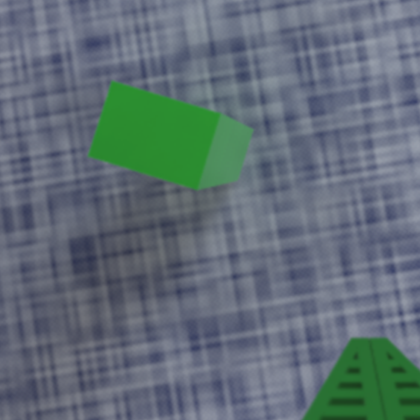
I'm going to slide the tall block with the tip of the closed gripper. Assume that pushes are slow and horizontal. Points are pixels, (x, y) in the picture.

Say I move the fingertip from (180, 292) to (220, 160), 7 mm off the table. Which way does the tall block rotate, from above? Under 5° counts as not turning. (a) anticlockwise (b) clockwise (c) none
a
